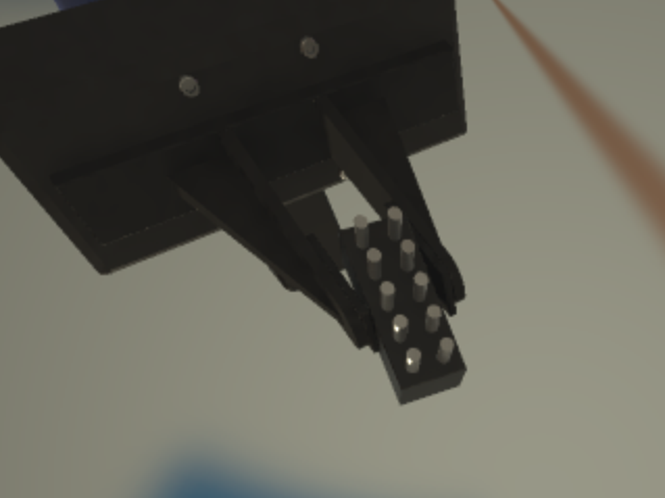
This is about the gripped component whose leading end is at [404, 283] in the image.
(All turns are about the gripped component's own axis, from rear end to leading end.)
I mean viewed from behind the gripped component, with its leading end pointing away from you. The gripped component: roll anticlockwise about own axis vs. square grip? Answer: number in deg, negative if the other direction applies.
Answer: 8.7
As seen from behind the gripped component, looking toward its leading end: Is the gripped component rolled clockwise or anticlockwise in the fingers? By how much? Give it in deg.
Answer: anticlockwise, 8.7°
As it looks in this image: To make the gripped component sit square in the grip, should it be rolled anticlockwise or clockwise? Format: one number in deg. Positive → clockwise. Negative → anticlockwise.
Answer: -8.7
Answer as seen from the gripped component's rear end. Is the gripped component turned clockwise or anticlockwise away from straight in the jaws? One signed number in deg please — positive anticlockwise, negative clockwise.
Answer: 8.7
